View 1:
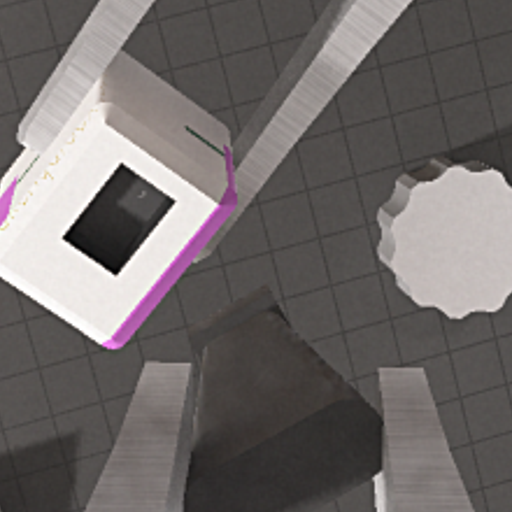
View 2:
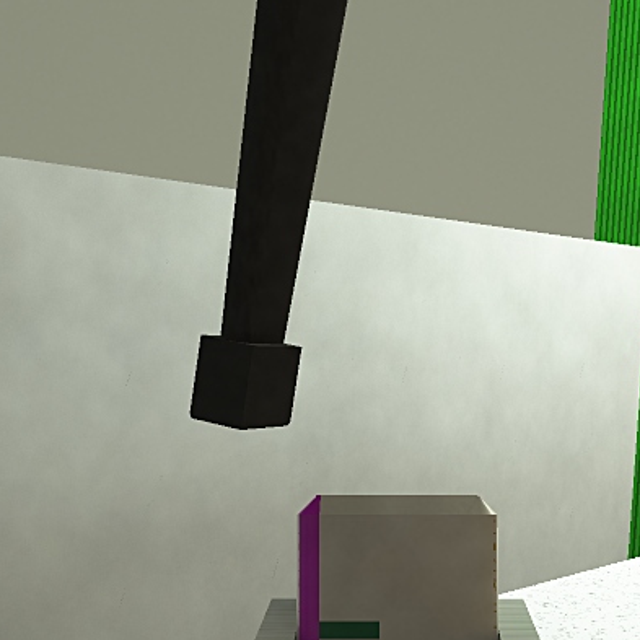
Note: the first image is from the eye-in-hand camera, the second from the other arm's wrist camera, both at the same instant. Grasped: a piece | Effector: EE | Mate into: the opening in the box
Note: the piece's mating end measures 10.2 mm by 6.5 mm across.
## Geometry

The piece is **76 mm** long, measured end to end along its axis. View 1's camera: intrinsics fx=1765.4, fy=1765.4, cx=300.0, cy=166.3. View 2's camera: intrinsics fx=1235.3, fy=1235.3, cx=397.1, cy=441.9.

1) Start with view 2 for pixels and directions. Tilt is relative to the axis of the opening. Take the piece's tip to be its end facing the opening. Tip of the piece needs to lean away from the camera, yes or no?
No
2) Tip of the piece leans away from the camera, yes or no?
Yes
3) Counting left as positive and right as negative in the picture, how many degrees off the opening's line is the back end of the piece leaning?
-9°
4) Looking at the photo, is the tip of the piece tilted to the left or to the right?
To the left.
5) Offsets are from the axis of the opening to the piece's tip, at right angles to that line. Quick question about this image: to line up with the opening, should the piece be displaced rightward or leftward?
It should be displaced rightward.
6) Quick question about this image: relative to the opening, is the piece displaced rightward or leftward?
It's displaced leftward.
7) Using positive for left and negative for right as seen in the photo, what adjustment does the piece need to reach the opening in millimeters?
-17 mm
